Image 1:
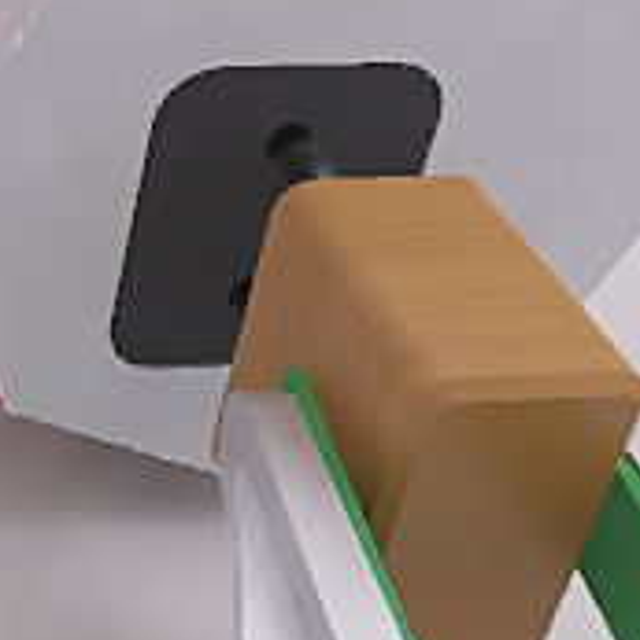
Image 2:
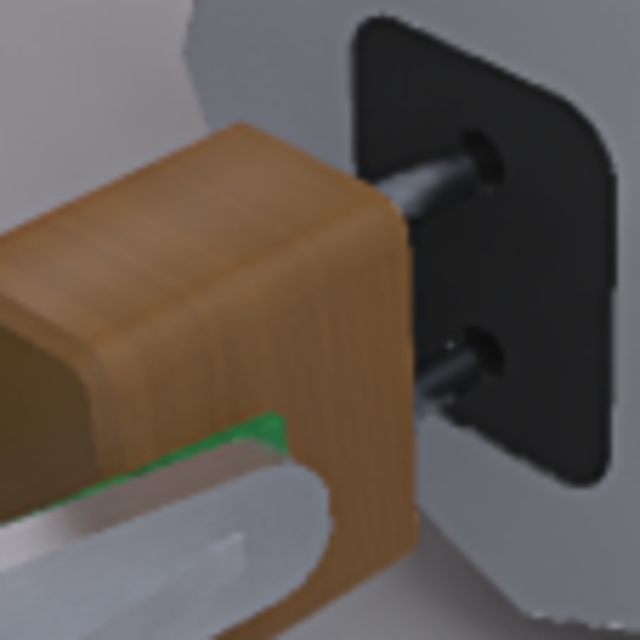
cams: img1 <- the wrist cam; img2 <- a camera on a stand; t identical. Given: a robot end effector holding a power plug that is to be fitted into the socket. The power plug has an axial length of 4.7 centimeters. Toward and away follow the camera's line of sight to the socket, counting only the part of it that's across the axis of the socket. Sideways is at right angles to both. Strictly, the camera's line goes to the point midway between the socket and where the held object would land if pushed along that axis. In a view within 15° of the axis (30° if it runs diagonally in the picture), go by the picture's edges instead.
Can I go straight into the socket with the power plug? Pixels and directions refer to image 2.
Yes. It's lined up and straight, so guide it straight in.
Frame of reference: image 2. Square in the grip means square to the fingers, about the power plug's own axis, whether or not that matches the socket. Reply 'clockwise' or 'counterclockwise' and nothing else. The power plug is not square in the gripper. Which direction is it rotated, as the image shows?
clockwise
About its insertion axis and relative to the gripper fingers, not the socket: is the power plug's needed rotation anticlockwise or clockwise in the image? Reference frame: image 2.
anticlockwise
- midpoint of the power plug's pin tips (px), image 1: (278, 234)
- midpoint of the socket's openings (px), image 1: (271, 223)
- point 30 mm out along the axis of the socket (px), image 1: (391, 407)
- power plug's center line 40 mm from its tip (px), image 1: (450, 495)
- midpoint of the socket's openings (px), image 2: (480, 259)
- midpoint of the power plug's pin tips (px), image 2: (465, 268)
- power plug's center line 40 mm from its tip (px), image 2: (98, 469)
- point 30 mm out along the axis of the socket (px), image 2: (215, 404)
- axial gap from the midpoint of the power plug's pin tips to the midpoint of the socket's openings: 2.0 mm
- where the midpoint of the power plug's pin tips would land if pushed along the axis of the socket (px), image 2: (481, 259)
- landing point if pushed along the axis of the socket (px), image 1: (271, 223)
